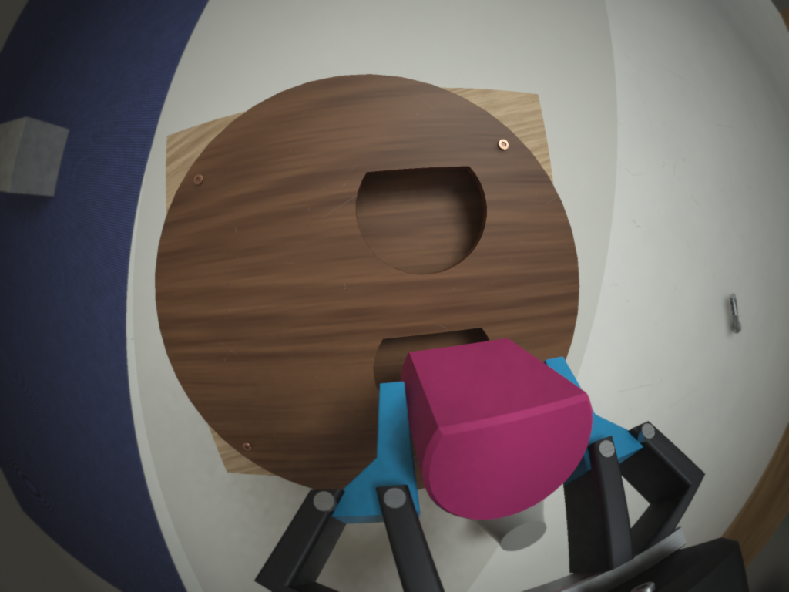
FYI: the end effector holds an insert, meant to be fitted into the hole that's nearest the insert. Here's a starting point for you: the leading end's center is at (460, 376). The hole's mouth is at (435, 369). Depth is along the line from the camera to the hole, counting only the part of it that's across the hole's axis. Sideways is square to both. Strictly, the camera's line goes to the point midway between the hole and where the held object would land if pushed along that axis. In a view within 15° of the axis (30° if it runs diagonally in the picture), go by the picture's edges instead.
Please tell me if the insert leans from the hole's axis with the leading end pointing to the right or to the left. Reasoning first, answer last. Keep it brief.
Leading end at (460, 376)
30 mm back along its center line: (492, 421)
If it were straight, that would be at (488, 422)
The difference has a component of 3.7 px to the right
At about 3.97 px/mm, that's 3.7 / 3.97 = 0.9 mm
Its tail end leans asin(0.9 / 30) = 2° that way, so its leading end points to the left
So: left
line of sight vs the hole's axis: 25°
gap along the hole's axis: 11.6 mm
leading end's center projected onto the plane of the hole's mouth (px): (452, 364)
